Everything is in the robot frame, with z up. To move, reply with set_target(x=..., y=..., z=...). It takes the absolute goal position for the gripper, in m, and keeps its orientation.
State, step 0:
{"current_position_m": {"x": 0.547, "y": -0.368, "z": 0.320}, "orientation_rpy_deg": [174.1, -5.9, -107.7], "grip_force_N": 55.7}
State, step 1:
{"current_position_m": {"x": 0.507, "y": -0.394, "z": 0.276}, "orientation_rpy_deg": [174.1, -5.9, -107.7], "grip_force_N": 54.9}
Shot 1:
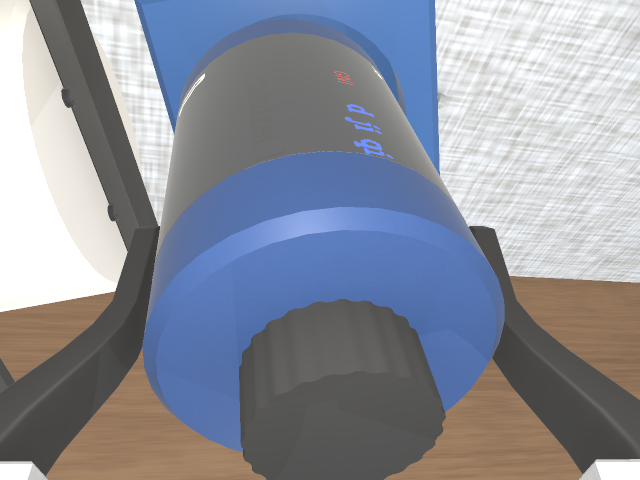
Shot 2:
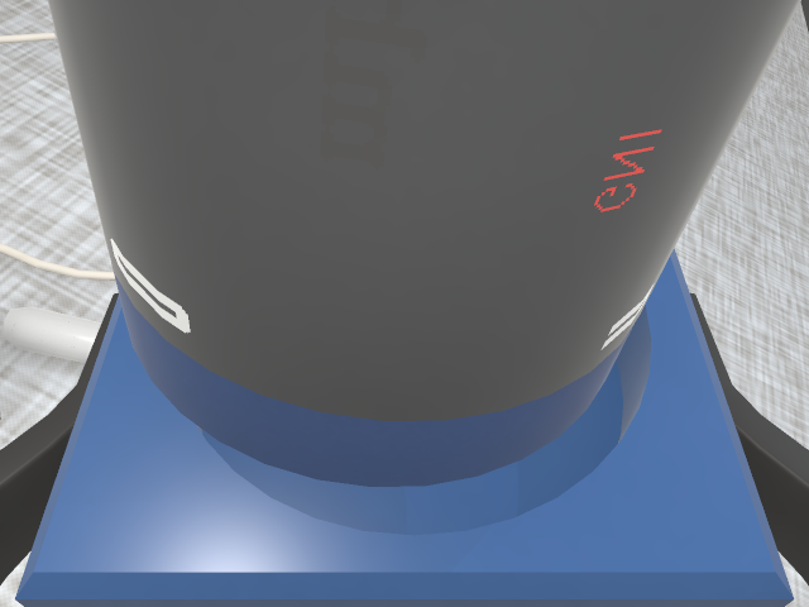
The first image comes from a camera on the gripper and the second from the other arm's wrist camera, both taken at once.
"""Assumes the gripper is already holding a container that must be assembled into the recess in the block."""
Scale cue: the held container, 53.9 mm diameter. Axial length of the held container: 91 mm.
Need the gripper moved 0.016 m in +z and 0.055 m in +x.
set_target(x=0.562, y=-0.394, z=0.292)
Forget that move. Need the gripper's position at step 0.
{"x": 0.547, "y": -0.368, "z": 0.320}
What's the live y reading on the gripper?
-0.394 m
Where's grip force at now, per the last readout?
54.9 N
